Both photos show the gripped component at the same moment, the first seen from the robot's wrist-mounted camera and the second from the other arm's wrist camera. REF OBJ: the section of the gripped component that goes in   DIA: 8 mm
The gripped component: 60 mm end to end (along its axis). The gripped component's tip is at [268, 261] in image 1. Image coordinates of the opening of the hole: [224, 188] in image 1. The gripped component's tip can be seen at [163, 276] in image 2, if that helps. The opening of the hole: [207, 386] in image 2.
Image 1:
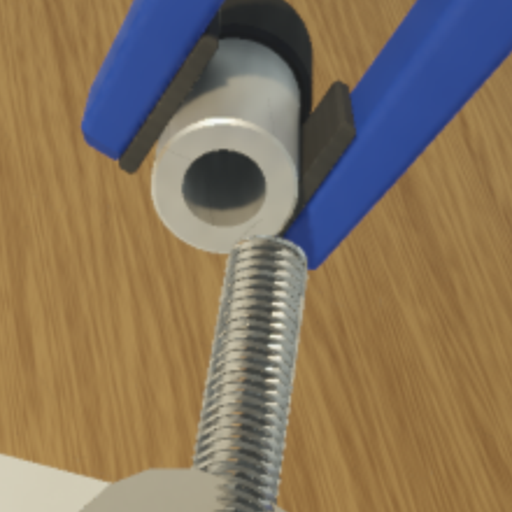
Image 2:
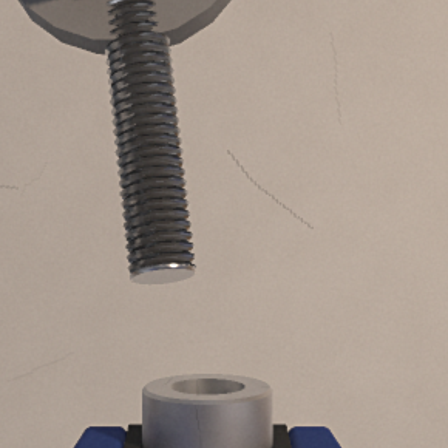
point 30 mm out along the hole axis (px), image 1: [209, 326]
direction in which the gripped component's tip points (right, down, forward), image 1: [0.15, -0.74, 0.66]
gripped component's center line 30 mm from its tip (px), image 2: [136, 35]
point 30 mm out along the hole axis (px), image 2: [207, 126]
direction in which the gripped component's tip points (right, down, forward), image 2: [0.12, 0.96, -0.24]
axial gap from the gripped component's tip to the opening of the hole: 13.0 mm
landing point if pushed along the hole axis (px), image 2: [163, 388]
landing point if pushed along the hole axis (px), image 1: [271, 205]

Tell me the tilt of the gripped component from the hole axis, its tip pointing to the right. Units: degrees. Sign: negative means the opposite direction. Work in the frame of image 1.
4

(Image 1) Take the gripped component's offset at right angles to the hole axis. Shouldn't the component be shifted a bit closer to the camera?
Yes

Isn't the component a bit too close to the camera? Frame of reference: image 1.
No

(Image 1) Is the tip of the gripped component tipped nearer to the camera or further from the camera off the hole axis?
nearer

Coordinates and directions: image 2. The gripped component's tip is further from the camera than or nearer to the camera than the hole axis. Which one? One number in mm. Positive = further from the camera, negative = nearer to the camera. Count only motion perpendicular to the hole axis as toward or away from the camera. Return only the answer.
-1.0
